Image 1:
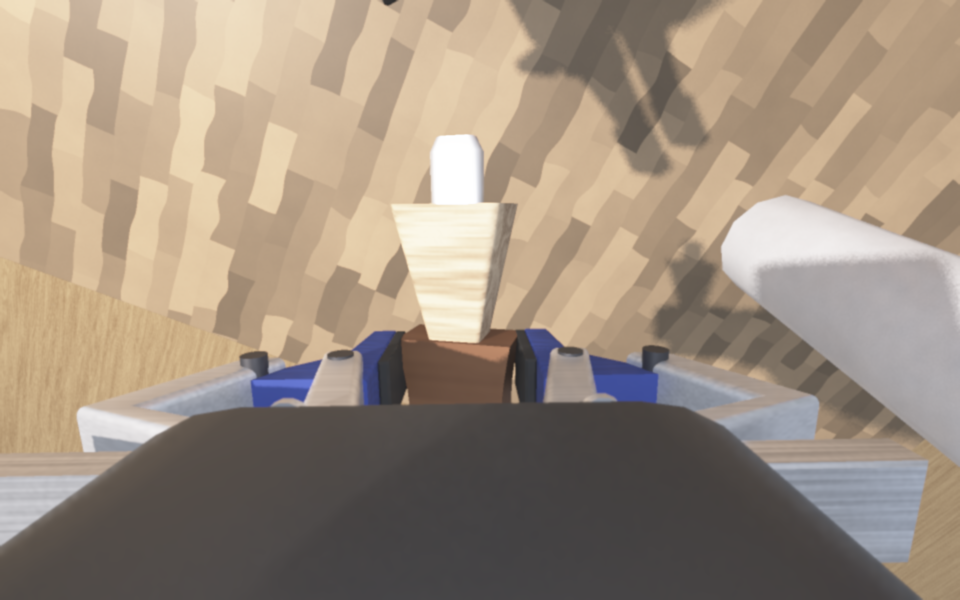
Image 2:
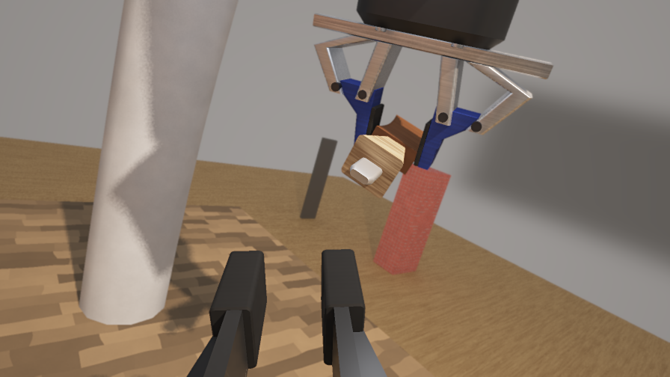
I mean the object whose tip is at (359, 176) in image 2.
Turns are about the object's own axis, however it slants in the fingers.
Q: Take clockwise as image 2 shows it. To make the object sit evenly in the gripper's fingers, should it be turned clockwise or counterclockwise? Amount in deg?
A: 16° counterclockwise
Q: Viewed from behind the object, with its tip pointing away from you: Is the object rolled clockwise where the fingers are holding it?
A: No
